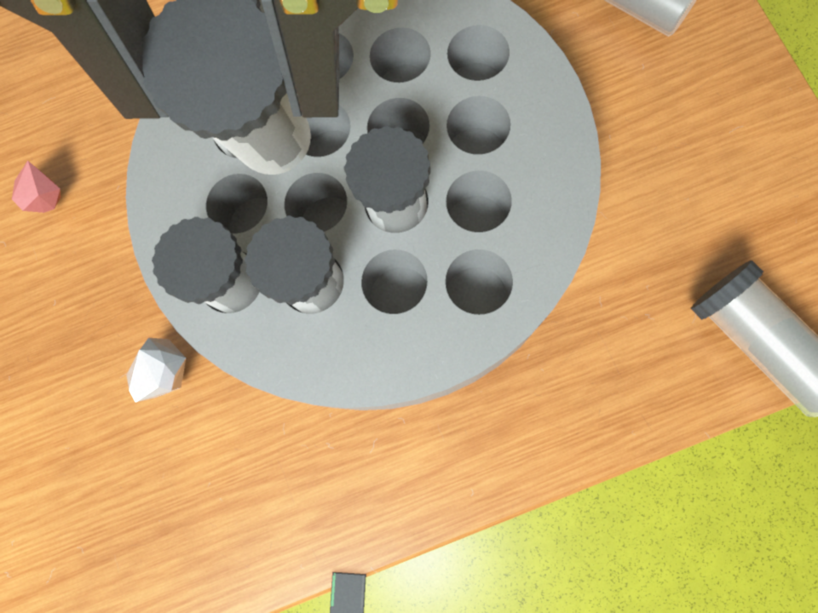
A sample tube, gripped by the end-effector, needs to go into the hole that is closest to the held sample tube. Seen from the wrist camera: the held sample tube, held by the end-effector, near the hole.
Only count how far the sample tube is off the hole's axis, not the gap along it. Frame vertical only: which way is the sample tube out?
Toward the bottom
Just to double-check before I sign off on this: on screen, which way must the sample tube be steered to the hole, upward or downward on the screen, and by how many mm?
Upward, 0.9 mm
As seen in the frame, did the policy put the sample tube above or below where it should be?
Below
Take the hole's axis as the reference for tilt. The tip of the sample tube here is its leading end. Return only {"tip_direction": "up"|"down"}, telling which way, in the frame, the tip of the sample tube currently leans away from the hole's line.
{"tip_direction": "up"}
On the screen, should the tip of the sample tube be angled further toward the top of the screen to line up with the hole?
No
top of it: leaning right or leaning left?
right
